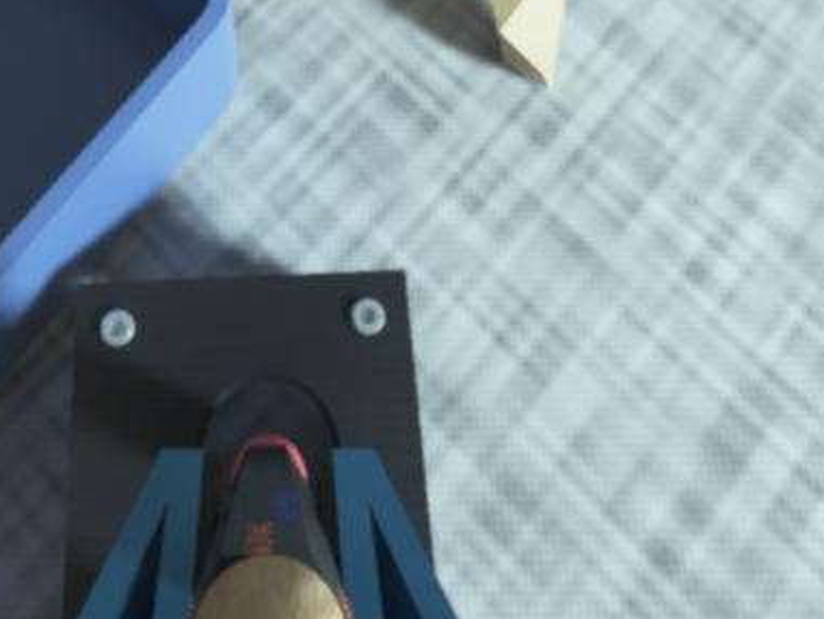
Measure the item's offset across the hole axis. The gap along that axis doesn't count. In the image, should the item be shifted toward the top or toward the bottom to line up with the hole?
Toward the top
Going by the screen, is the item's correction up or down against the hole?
The correction is up on the screen.
